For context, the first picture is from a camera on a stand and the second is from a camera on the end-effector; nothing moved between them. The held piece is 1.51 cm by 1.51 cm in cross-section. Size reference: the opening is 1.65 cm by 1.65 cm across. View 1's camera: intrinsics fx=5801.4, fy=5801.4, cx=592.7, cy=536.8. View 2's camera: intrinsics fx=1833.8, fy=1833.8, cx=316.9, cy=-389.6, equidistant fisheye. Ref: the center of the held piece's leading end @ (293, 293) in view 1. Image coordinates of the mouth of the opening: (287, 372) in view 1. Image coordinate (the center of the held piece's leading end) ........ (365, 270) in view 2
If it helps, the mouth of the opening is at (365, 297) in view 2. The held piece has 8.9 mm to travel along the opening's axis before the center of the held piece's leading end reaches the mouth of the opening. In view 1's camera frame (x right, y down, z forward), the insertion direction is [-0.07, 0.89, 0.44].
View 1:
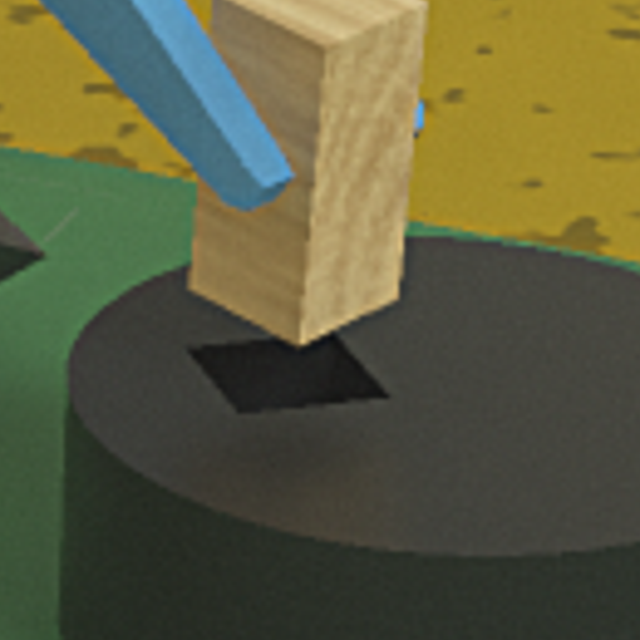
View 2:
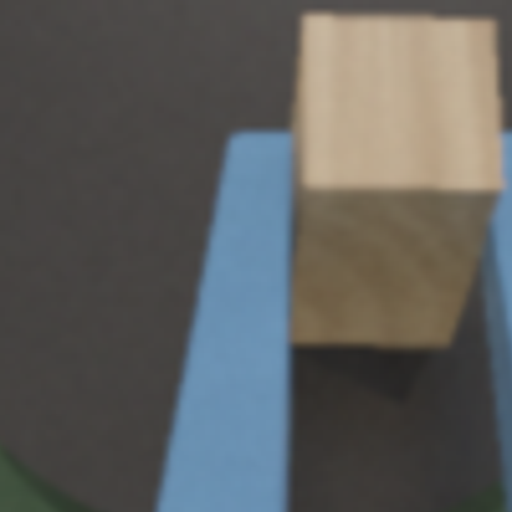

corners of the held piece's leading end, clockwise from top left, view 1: (189, 288), (288, 240), (397, 297), (299, 346)
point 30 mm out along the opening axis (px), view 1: (302, 102)
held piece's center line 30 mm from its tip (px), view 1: (317, 33)
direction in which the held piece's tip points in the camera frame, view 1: [-0.11, 0.84, 0.53]
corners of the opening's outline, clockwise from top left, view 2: (330, 192), (478, 263), (403, 405), (251, 330)
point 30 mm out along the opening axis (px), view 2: (375, 193)
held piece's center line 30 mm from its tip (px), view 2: (397, 124)
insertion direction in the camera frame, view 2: [0.00, 0.62, 0.78]
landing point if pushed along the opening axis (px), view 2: (362, 297)
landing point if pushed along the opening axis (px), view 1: (289, 371)
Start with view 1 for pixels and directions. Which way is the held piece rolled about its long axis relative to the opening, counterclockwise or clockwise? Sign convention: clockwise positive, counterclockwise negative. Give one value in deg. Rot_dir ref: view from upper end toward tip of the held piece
-28
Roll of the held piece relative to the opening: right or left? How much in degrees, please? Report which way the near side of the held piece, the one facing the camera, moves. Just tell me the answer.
right, 28°
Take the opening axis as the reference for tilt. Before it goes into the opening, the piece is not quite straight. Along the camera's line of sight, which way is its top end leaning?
Toward the camera
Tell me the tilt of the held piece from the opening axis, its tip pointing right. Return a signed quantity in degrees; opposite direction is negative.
-2
